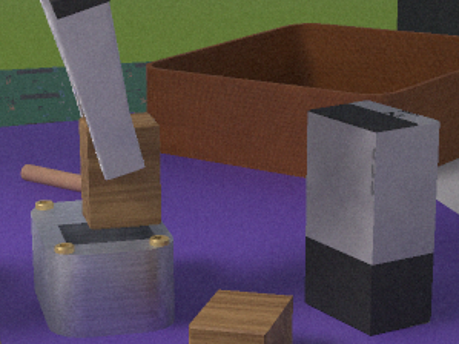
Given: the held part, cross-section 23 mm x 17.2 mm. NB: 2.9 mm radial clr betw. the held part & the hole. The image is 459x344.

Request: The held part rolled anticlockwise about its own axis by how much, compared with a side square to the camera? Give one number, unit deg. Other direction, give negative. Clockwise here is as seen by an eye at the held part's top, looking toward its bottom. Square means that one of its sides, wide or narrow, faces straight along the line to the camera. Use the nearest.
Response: 9.4
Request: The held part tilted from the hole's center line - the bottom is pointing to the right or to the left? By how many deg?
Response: 0.0 degrees
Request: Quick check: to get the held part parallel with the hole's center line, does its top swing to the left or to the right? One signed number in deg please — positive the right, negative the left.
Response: 0.0
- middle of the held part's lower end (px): x=121, y=220
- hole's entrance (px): x=106, y=231
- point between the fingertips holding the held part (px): x=114, y=147
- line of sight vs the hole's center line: 72.9 degrees
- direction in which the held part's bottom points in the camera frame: [0.06, 0.94, 0.34]
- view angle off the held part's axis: 73.3 degrees
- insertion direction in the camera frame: [0.06, 0.94, 0.34]
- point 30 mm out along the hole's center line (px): x=103, y=141
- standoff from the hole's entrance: 3.4 mm
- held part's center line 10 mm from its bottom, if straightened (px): x=120, y=190
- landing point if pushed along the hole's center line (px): x=121, y=230
